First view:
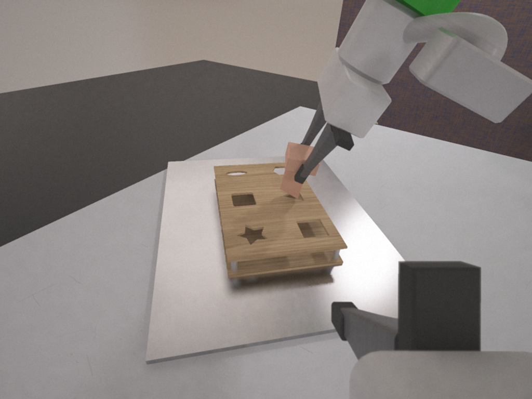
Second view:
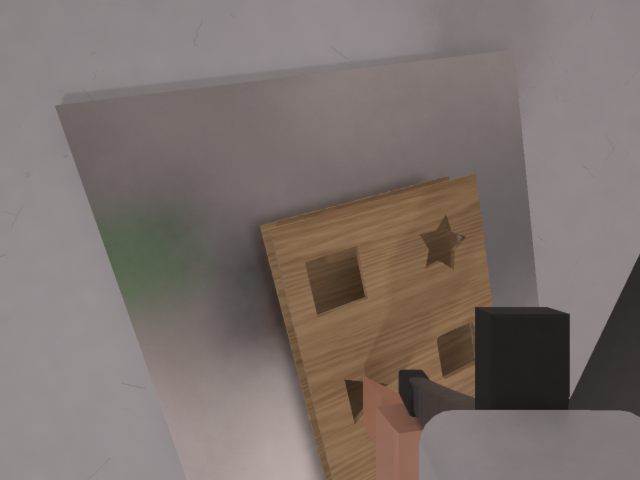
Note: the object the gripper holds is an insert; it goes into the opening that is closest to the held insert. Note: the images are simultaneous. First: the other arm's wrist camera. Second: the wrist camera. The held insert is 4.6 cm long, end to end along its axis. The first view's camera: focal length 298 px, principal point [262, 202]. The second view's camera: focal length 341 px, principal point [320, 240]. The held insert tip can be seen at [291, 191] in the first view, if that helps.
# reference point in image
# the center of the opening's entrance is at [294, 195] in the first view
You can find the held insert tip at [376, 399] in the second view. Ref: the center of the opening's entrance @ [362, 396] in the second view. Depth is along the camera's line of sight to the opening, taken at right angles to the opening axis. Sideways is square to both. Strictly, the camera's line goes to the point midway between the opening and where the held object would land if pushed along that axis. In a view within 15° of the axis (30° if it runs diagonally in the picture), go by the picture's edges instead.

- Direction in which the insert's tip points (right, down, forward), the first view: [-0.17, 0.74, 0.65]
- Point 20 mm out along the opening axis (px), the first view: [297, 177]
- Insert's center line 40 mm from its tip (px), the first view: [302, 157]
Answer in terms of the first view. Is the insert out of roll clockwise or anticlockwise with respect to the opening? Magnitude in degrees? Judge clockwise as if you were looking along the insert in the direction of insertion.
Clockwise, 15°
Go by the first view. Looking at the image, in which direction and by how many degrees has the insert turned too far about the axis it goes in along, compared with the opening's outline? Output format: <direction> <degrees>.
clockwise 15
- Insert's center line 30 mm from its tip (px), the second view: [413, 440]
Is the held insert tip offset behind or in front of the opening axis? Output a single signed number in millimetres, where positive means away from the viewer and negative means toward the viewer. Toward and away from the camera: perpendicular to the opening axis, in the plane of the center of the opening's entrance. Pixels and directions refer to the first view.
-1.2
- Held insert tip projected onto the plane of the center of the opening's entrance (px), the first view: [291, 195]
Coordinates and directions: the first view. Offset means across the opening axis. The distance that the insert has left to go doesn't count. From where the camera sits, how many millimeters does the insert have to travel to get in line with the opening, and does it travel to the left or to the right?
3.7 mm, to the right
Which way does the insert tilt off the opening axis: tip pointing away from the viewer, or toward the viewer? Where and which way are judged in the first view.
Away
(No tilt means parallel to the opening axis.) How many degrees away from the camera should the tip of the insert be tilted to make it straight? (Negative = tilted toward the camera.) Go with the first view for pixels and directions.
-5°
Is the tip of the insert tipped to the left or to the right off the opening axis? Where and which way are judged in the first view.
Left
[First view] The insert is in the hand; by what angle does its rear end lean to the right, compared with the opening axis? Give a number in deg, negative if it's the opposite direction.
8
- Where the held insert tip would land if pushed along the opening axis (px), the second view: [370, 392]
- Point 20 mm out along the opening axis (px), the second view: [388, 424]
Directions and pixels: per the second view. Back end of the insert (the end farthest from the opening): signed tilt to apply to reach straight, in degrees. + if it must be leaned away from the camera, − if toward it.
10°
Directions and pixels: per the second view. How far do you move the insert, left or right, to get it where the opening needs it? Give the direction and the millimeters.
3.4 mm left
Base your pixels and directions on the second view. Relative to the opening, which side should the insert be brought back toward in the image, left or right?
Left
